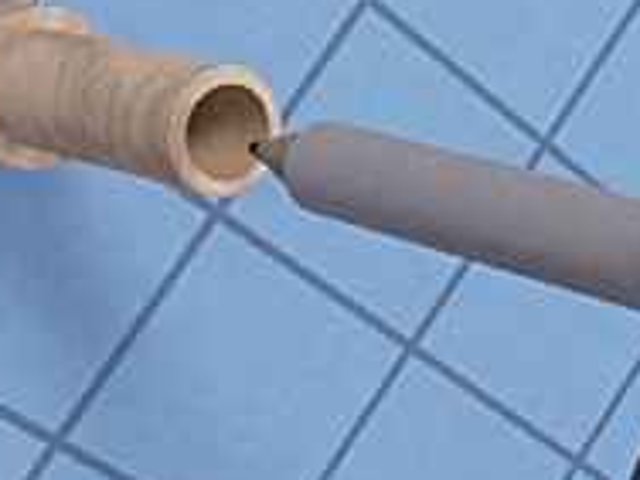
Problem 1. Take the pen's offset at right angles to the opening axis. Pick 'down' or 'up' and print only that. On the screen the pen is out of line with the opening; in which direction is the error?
down

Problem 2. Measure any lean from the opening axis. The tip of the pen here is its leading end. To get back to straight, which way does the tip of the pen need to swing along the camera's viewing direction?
Toward the camera
